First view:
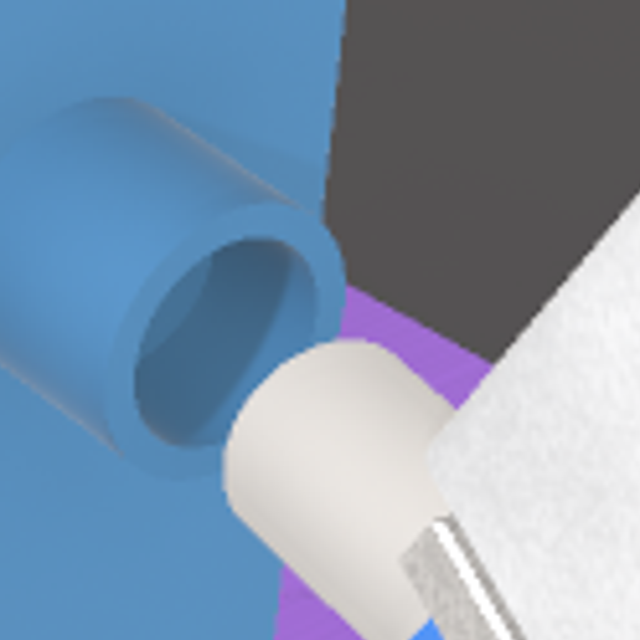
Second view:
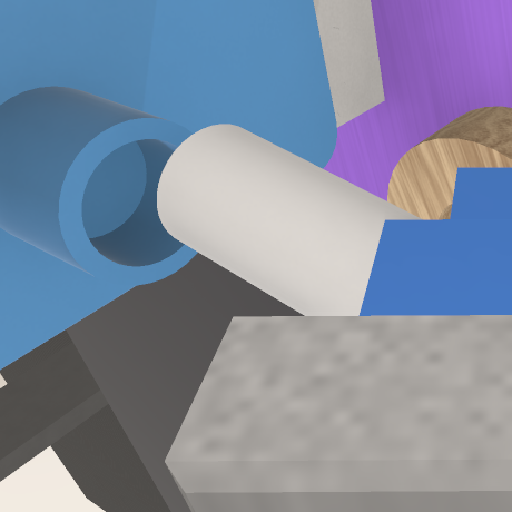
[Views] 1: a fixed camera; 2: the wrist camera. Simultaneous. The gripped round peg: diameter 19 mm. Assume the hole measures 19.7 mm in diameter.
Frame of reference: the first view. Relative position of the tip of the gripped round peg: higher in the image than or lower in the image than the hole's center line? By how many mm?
2.0 mm lower
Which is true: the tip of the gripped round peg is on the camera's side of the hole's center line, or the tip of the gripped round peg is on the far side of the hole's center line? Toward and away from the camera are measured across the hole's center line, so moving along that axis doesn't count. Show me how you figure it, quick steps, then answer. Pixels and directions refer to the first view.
The first view: leading end at (320, 440), hole at (226, 343)
The second view: leading end at (214, 185), hole at (147, 204)
Let g be the gap along the axis, d the offset away from the first view's camera, and s the offset downward in the first view
s ≈ 2.0 mm
In the first view it looks 11.2 mm out along the axis: 0.75 g + 0.66 d = 11.2
In the second view it looks -6.3 mm across the axis (down is positive): -0.99 d - 0.14 s = -6.3
Solving: g = 9.6 mm, d = 6.1 mm
So: far side
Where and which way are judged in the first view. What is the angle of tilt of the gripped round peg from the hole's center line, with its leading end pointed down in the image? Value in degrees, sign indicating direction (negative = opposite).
-5
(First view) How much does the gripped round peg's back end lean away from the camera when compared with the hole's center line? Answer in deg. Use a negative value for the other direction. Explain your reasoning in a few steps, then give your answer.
If it were straight, the gripped round peg would be seen about 50° from end-on
It's seen about 44° from end-on
Its back end leans 50 - 44 = 6° towards the camera, so its leading end points away from the camera
So: -6
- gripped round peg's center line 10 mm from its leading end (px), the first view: (380, 496)
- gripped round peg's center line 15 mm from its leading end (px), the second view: (289, 227)
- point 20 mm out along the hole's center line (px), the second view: (240, 243)
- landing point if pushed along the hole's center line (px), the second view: (171, 169)
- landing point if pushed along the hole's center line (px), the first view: (250, 390)
